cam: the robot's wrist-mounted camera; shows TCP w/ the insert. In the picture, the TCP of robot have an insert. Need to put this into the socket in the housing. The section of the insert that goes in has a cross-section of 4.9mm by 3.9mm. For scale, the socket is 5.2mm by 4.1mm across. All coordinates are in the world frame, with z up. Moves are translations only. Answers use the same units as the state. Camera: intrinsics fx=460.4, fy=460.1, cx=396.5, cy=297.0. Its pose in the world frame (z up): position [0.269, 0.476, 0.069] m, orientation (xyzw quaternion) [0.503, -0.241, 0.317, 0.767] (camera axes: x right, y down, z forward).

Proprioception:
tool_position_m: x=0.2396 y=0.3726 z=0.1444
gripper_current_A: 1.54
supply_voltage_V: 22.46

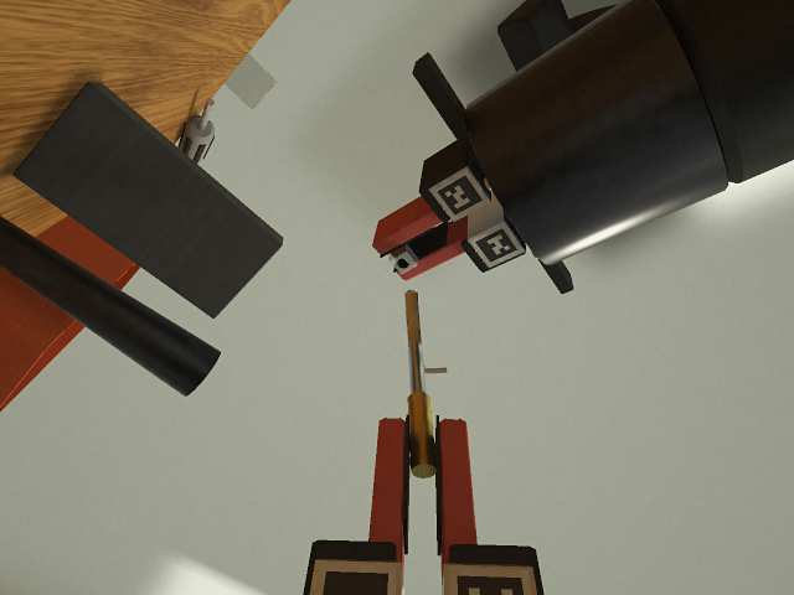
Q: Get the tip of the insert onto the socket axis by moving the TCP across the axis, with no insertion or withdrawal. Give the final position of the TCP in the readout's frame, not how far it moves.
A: x=0.2375 y=0.3718 z=0.1420
